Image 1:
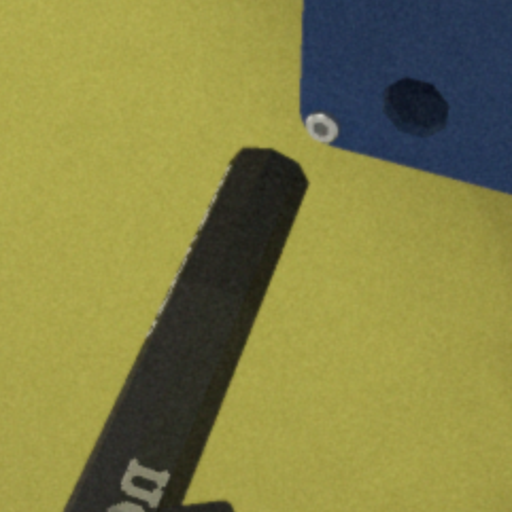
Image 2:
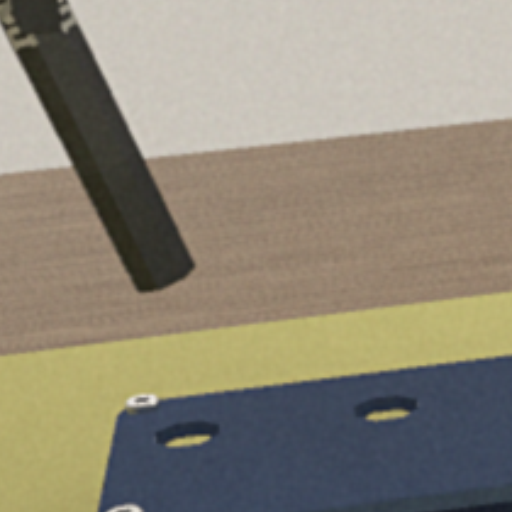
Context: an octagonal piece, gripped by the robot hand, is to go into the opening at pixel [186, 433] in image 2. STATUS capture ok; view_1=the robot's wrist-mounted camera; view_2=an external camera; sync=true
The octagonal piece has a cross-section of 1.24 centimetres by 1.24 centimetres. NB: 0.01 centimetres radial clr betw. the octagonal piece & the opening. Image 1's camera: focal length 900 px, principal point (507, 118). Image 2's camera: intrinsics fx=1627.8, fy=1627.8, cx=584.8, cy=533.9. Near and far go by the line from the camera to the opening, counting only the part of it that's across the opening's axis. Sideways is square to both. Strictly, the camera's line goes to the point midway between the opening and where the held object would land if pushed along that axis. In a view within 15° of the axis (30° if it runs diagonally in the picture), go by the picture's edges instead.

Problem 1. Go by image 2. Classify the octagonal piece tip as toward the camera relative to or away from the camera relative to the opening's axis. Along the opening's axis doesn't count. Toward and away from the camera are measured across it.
away

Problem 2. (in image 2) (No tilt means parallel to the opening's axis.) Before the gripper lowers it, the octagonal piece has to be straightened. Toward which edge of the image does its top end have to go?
Right

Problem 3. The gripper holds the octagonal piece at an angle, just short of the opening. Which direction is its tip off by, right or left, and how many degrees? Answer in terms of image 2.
Right, 15.3 degrees

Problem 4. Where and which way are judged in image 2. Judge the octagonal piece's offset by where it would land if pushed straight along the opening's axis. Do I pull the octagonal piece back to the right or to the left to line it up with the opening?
left

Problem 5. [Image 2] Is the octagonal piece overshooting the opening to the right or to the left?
right

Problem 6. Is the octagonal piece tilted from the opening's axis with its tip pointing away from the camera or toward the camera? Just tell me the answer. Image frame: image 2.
away

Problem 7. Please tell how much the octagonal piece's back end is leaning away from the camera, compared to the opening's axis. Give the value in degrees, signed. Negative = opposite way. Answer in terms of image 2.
-3.2

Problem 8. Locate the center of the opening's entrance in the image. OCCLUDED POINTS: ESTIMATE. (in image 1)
(415, 108)

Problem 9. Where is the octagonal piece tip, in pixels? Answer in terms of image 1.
(270, 170)

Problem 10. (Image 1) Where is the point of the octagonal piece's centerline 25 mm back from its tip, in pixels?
(212, 303)

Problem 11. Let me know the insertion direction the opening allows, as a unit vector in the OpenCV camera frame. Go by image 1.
[0.21, -0.54, 0.81]

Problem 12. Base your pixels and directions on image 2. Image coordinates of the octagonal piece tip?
(165, 278)

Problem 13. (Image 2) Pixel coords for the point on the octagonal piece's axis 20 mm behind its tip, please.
(120, 186)

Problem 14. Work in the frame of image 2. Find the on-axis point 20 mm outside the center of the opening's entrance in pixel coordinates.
(168, 336)

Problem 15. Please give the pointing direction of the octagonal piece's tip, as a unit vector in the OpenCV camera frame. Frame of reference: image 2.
[0.30, 0.80, 0.52]

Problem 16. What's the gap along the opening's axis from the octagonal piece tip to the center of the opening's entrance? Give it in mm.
27 mm

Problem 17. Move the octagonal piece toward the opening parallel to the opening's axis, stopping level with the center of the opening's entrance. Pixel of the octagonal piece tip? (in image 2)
(188, 405)

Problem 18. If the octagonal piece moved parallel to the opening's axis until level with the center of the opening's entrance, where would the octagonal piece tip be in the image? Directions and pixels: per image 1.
(331, 86)
